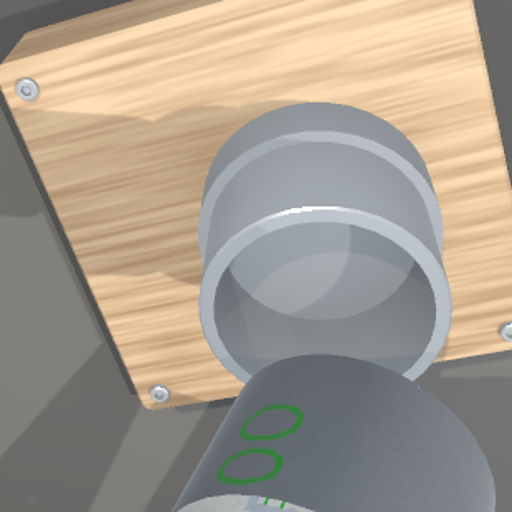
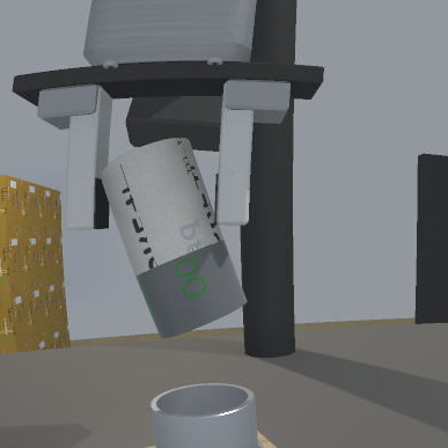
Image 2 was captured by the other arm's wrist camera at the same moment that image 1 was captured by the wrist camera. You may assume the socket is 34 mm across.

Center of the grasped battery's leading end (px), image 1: (355, 464)
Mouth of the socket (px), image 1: (322, 314)
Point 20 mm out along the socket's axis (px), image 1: (328, 410)
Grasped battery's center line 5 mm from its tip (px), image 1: (344, 493)
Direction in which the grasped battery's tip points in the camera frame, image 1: [0.43, -0.37, 0.82]
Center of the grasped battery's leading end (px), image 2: (203, 319)
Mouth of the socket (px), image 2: (202, 398)
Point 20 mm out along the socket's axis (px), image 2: (197, 344)
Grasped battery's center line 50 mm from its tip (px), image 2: (154, 186)
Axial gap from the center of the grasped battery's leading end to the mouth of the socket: 28.6 mm
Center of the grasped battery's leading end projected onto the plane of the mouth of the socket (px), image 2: (209, 398)
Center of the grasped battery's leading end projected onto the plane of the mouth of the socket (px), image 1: (341, 316)
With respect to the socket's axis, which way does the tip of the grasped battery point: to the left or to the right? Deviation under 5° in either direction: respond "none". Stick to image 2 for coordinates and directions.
Right
